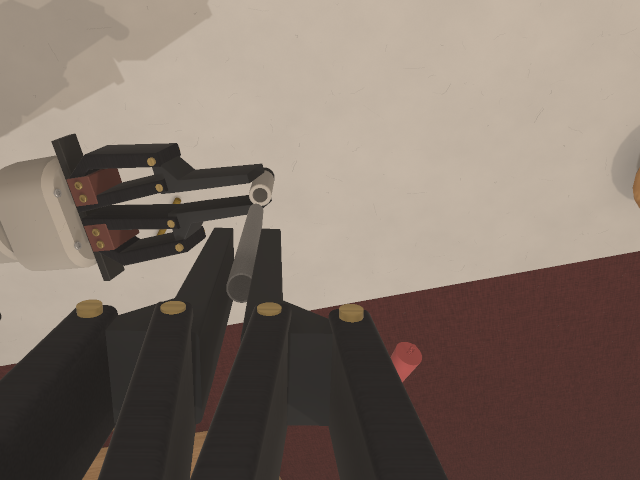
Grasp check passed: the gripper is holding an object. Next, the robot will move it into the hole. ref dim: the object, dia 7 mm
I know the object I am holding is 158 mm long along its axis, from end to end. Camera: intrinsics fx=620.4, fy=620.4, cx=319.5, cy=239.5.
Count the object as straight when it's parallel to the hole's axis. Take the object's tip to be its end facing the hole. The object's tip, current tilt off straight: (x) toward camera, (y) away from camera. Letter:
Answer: y

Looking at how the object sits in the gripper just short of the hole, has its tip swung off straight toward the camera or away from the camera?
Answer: Its tip has swung 11° away from the camera.

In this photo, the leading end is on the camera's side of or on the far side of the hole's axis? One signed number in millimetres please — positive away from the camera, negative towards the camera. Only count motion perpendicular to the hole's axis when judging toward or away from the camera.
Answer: -0.3

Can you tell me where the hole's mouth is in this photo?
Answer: (260, 195)

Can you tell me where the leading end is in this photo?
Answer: (256, 210)

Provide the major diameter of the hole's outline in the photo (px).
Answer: 15 px

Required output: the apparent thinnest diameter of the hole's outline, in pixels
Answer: 14 px

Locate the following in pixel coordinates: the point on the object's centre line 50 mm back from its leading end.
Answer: (253, 224)

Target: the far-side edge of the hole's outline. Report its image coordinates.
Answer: (258, 202)

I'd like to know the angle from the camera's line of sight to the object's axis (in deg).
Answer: 7 degrees

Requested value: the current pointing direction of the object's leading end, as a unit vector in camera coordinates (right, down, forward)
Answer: [-0.08, -0.16, 0.98]

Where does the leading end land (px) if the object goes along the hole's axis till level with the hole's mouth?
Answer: (260, 194)
